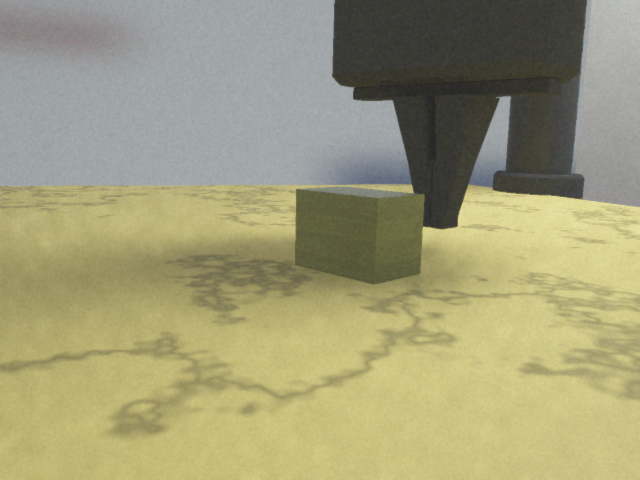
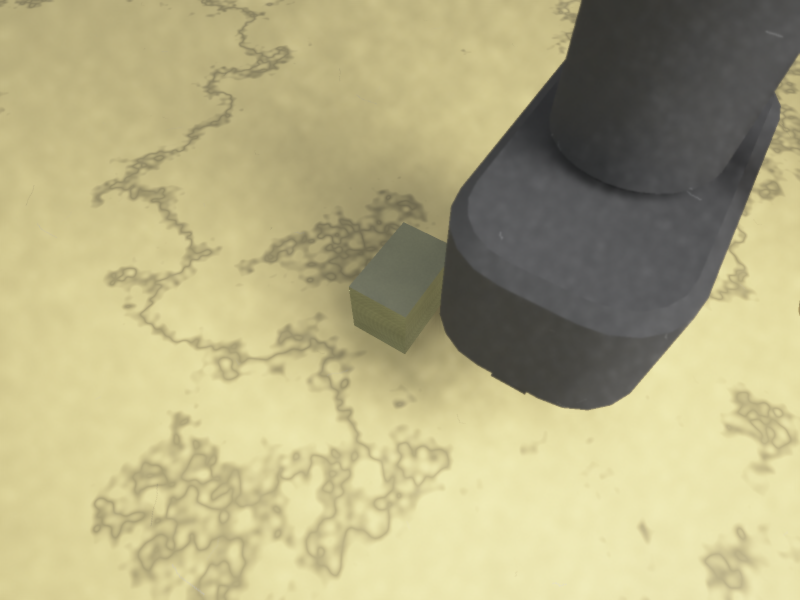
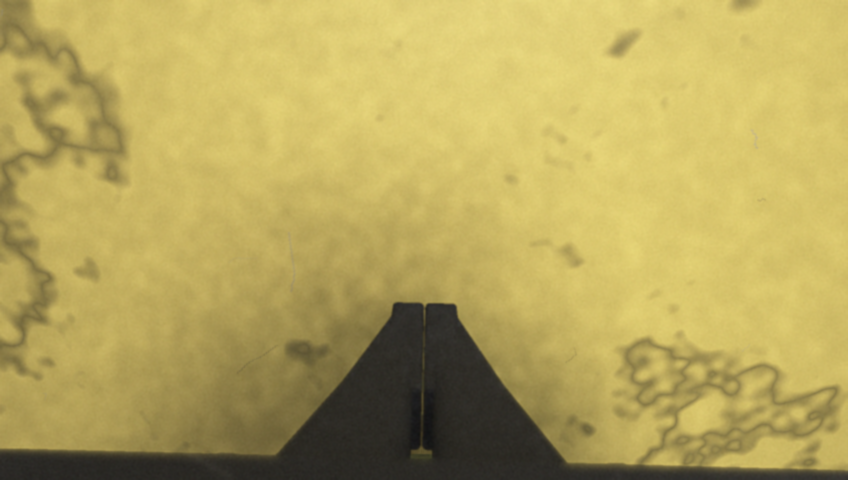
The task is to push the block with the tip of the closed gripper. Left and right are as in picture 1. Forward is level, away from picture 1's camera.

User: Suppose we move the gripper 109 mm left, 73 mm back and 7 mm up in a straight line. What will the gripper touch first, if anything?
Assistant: The block
